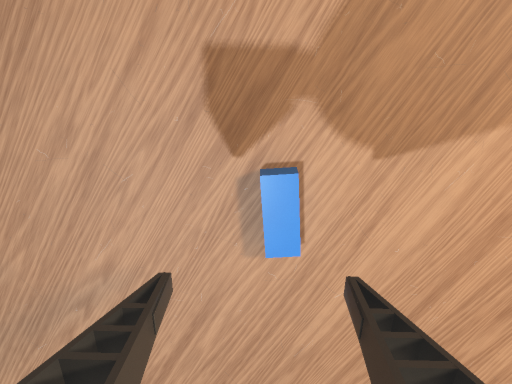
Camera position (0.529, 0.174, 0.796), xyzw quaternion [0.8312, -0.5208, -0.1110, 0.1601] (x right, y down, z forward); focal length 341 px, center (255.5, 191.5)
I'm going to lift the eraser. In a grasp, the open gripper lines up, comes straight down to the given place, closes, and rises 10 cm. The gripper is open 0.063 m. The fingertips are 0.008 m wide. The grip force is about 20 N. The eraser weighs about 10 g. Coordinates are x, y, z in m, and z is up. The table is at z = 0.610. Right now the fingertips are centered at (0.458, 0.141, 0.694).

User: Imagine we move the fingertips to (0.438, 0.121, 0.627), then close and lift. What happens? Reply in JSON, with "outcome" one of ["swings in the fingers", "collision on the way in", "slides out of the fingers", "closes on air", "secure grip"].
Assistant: {"outcome": "closes on air"}

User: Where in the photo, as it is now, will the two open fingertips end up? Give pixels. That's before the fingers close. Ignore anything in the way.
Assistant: (221, 246) and (330, 249)

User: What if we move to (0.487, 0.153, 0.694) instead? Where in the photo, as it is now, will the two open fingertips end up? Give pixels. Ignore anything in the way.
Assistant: (169, 204) and (359, 207)
